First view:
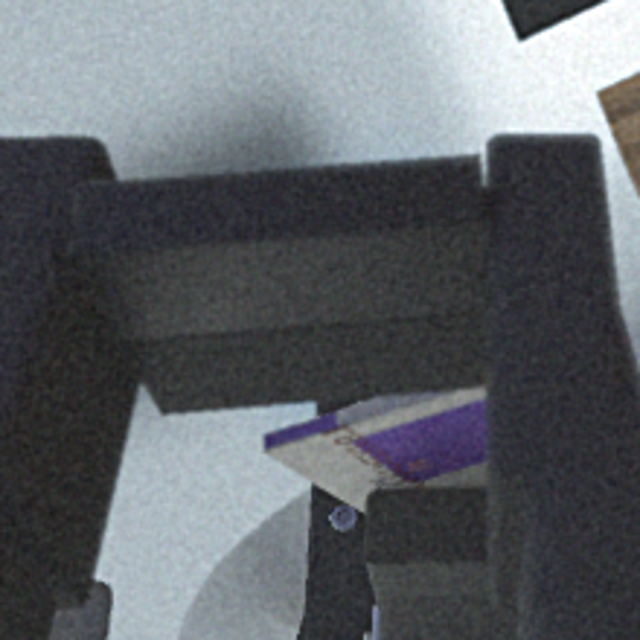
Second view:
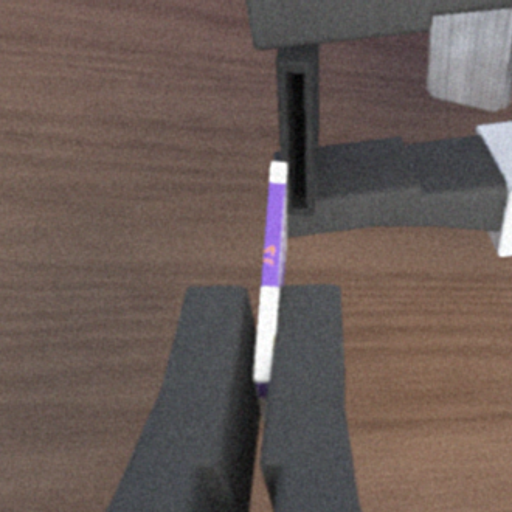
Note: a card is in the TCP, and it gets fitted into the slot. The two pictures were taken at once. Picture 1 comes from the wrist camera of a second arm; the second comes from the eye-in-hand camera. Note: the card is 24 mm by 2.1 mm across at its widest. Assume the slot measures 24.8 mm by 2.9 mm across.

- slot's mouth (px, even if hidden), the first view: (323, 373)
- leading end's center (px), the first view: (367, 409)
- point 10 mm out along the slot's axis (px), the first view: (334, 418)
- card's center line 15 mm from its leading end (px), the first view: (425, 455)
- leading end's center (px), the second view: (279, 209)
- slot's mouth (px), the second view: (297, 148)
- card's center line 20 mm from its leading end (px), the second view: (271, 326)
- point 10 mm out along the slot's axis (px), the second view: (293, 182)
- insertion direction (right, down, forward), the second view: [-0.01, -0.78, 0.62]
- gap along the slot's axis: 13.2 mm
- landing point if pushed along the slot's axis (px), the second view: (285, 163)
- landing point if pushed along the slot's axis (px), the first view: (356, 349)
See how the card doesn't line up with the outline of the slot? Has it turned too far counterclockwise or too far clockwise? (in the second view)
clockwise
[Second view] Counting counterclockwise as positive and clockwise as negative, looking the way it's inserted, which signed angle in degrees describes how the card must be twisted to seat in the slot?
3.7°
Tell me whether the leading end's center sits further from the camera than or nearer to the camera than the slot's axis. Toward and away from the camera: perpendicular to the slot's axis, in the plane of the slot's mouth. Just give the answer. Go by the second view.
further
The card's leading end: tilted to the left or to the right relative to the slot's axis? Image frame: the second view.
left
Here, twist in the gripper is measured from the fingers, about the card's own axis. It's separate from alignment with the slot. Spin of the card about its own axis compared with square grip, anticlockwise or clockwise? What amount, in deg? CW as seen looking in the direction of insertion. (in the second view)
7.6° clockwise
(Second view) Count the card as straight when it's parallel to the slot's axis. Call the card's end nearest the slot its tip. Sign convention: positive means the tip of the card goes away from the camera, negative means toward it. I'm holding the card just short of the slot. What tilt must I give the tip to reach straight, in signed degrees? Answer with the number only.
21.4
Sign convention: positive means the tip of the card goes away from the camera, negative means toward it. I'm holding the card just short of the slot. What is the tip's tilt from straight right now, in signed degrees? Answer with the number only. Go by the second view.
-21.4
